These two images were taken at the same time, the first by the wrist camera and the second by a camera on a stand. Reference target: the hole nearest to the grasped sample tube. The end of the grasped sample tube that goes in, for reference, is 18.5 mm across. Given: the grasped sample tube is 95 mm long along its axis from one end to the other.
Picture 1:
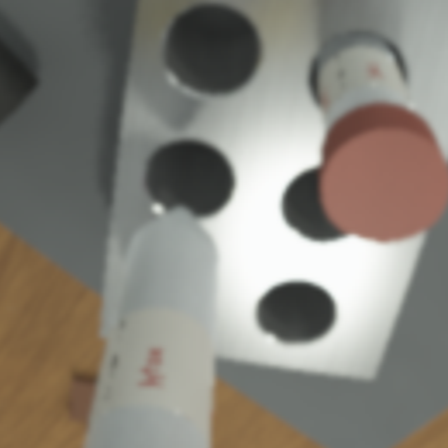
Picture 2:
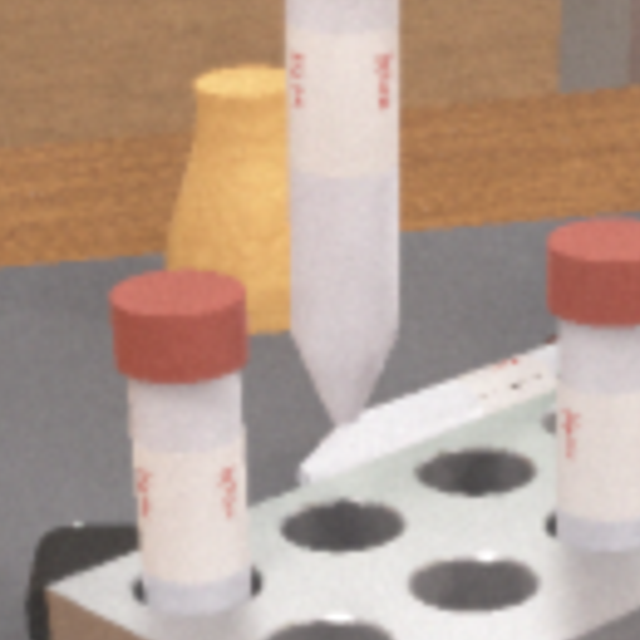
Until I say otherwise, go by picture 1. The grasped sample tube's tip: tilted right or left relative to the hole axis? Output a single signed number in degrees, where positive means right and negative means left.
-1
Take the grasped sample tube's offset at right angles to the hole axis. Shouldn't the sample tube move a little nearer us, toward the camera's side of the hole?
No
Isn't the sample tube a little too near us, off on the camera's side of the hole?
Yes
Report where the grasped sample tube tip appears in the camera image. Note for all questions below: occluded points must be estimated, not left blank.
[180, 216]
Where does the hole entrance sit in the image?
[189, 181]
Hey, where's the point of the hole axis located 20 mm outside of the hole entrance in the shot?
[181, 224]
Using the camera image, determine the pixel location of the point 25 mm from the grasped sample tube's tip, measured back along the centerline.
[170, 280]
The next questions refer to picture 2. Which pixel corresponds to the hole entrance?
[342, 524]
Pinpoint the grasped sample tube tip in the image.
[344, 420]
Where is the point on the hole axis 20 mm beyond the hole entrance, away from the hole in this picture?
[339, 421]
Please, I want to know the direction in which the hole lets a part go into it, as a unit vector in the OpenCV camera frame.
[0.03, 0.87, 0.49]
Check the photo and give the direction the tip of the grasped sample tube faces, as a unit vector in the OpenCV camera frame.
[0.00, 0.87, 0.50]
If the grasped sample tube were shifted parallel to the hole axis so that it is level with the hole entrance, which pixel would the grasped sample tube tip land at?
[348, 521]
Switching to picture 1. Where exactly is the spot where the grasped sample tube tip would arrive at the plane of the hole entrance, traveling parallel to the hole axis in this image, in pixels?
[188, 175]
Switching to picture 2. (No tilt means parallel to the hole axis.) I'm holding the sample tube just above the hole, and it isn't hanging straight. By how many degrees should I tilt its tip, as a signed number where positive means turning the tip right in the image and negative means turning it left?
2°
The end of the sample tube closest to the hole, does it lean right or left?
It leans left.
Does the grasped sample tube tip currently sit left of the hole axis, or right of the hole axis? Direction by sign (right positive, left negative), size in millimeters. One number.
1.0
